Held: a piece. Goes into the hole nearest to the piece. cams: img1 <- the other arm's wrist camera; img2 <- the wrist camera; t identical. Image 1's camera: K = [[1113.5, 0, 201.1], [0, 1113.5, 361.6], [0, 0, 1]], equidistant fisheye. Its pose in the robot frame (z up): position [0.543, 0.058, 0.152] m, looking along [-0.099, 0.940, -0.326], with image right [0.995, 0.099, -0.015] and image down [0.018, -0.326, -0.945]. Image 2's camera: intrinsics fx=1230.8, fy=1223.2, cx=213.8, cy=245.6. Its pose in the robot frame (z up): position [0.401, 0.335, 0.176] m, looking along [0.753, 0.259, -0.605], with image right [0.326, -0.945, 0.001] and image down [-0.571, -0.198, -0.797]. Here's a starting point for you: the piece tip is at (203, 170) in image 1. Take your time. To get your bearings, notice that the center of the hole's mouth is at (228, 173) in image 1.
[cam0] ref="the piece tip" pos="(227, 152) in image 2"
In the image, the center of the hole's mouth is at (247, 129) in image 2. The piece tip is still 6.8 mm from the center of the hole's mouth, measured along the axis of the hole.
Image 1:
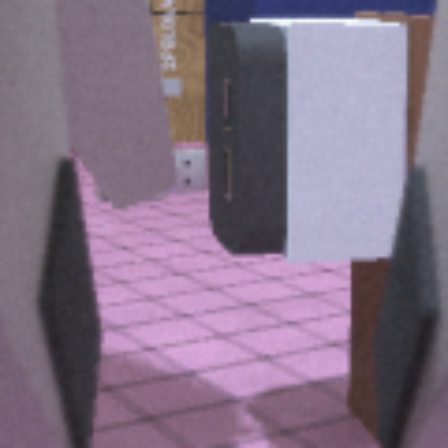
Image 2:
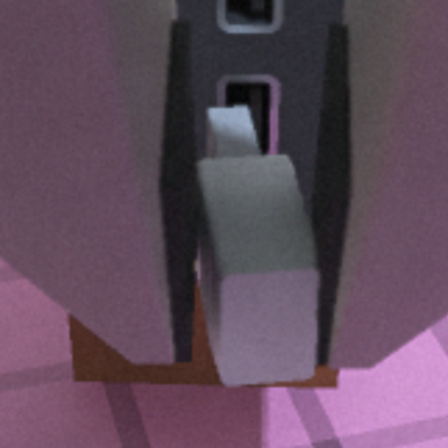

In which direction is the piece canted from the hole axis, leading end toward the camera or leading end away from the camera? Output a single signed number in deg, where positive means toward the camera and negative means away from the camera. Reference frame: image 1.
-9.2

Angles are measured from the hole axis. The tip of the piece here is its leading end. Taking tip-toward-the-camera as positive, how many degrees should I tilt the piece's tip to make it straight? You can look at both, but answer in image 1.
9.2 degrees

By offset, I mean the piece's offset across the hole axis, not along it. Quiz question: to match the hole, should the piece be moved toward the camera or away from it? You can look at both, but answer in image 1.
Toward it

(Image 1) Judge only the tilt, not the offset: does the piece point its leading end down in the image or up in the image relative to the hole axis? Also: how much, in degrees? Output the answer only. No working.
Up, 0.7°
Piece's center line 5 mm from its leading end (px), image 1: (186, 171)
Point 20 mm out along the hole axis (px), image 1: (159, 177)
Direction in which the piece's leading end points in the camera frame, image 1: [0.94, -0.11, 0.33]
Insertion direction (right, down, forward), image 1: [0.98, -0.08, 0.18]
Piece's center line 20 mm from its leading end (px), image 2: (252, 258)
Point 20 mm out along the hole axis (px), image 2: (243, 229)
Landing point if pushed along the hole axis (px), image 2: (228, 121)
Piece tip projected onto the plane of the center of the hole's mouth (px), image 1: (226, 169)

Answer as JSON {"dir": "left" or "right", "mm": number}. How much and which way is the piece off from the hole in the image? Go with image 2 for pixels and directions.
{"dir": "left", "mm": 2.2}
